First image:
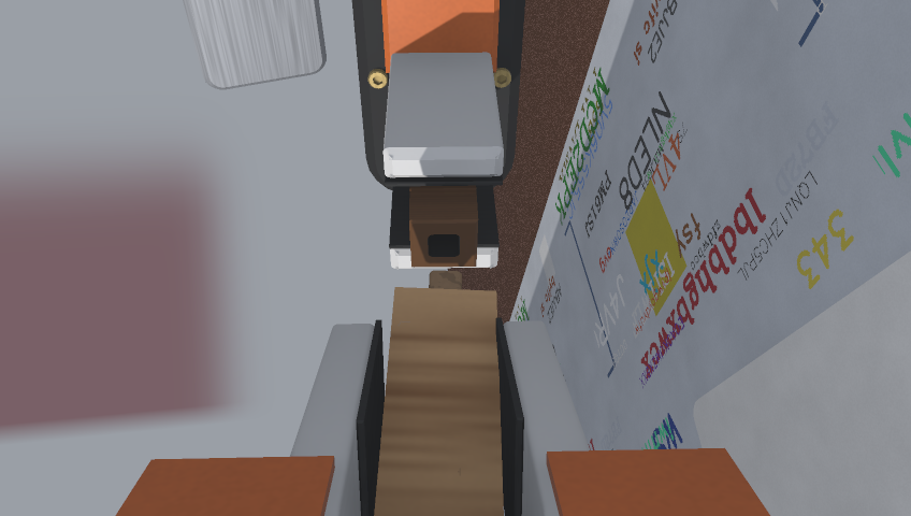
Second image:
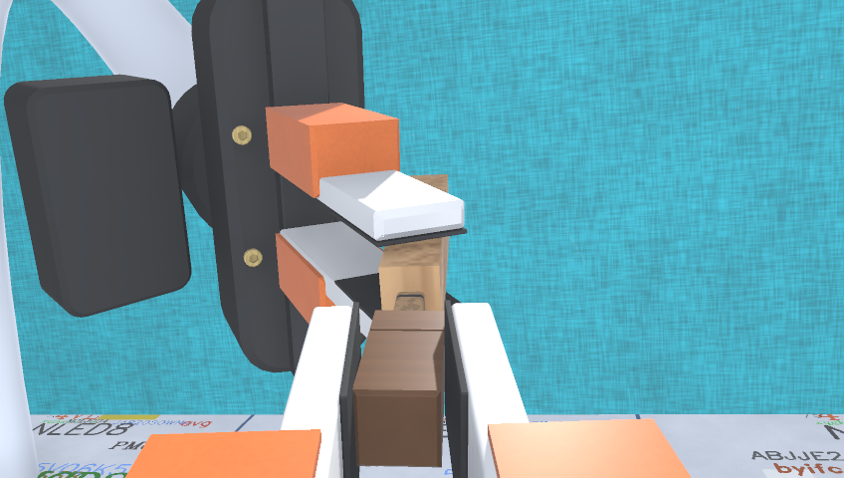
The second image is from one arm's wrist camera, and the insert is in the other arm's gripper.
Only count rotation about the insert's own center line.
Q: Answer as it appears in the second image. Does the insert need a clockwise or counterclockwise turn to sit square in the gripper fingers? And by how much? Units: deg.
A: 2° clockwise
